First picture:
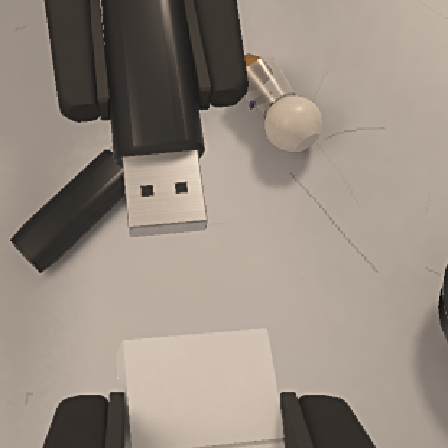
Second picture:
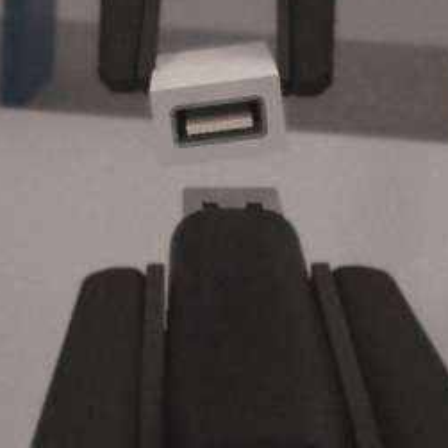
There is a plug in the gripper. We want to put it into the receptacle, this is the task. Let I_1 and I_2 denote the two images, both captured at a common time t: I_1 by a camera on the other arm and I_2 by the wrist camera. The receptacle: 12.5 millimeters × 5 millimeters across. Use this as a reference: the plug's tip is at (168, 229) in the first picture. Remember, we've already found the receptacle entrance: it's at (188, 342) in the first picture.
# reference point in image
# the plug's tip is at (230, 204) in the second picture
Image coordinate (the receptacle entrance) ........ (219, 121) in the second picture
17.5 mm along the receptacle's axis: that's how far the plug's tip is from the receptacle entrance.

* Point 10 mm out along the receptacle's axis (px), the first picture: (180, 268)
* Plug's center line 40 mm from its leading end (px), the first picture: (143, 14)
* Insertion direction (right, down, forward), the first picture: [0.10, 0.88, -0.47]
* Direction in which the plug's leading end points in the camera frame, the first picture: [0.10, 0.87, -0.49]
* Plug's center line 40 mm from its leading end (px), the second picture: (251, 400)
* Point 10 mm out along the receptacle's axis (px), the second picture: (221, 143)
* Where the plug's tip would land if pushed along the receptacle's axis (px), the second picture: (224, 158)
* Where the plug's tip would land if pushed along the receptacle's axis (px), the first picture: (181, 349)
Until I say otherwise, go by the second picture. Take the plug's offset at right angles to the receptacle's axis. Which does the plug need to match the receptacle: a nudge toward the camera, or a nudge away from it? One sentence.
It needs a nudge toward the camera.
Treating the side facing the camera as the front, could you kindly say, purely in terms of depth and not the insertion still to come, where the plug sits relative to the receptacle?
Behind it
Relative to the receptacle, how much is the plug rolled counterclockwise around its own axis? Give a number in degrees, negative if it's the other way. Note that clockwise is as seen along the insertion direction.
-7.5
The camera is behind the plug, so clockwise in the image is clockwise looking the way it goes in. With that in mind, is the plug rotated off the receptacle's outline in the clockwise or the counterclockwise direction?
It's rotated off in the clockwise direction.
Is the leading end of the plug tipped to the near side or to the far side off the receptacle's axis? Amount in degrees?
Near side, 1.3 degrees
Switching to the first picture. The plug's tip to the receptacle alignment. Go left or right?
Right
